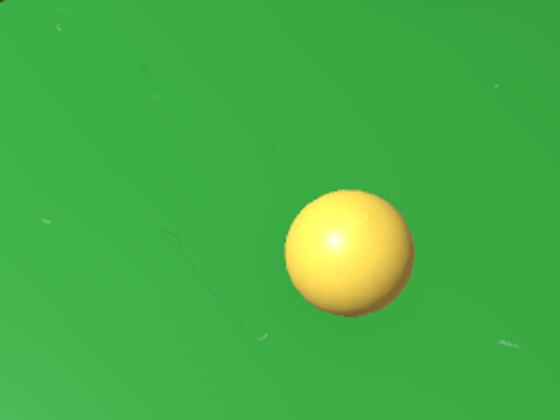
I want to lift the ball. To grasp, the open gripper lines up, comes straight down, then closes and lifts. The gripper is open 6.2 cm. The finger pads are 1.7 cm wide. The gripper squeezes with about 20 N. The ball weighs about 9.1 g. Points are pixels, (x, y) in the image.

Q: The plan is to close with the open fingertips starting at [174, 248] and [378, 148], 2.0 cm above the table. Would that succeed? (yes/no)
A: no
